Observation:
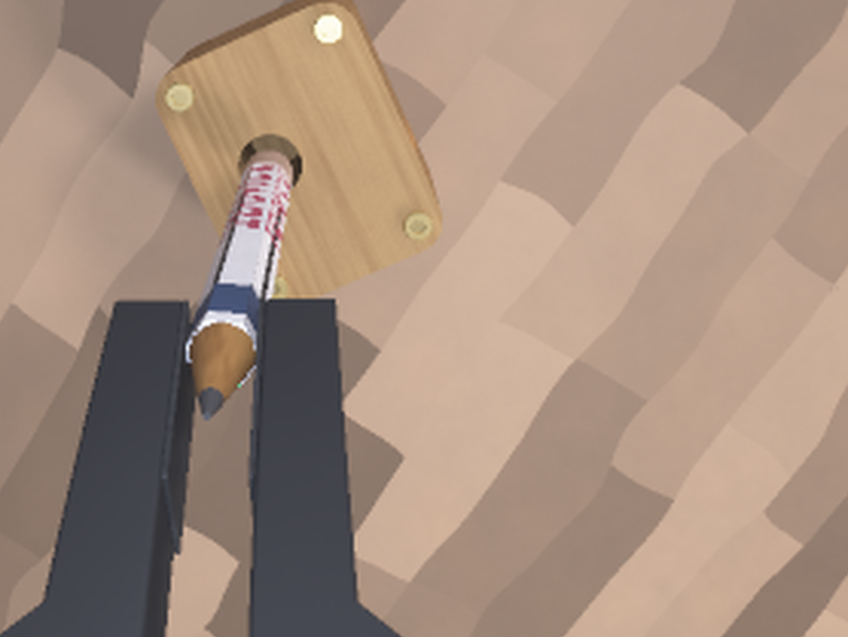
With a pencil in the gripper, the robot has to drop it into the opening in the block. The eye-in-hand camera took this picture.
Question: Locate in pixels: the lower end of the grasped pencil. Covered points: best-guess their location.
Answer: x=268, y=173
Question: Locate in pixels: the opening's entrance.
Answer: x=270, y=165
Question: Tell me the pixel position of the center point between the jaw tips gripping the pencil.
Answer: x=227, y=339
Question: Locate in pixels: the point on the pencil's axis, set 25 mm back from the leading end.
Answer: x=260, y=203
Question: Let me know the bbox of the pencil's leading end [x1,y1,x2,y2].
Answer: [249, 154, 287, 191]
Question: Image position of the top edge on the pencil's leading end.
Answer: x=268, y=154
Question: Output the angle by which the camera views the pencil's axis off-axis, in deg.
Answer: 13
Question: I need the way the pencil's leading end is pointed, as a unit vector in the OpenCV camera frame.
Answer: [-0.08, -0.33, 0.94]
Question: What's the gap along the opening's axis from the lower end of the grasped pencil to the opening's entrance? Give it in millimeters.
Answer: Can't tell exactly from nearly end-on: about 3 to 30 mm. A side view would help.
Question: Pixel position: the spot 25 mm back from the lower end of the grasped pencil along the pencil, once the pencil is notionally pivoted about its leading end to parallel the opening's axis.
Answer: x=260, y=203
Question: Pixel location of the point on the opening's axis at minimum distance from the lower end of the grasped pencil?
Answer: x=268, y=172
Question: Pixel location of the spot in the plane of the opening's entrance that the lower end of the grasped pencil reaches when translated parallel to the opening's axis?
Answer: x=270, y=166
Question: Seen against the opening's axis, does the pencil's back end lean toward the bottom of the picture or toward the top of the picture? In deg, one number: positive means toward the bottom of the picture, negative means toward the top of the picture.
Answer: 0
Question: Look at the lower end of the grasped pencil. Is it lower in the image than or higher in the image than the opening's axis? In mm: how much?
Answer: 0.1 mm lower
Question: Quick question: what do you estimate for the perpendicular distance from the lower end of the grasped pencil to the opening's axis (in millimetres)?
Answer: 0.1
